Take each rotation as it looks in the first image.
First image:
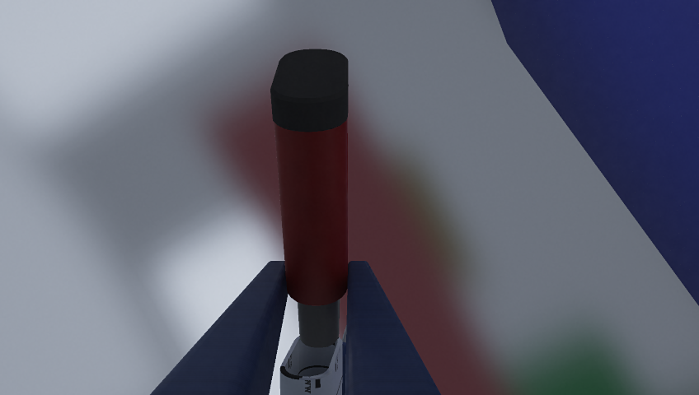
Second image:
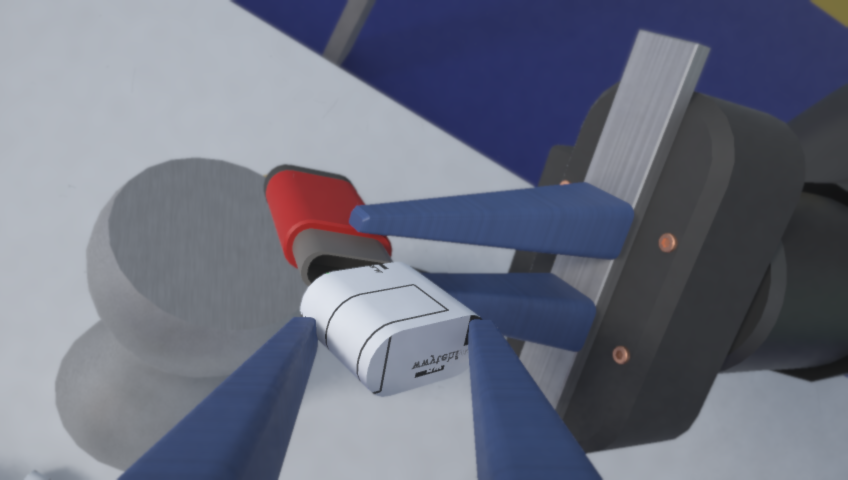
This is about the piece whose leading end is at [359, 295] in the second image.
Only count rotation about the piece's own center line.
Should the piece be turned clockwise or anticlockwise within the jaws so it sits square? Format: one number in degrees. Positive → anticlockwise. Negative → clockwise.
-12
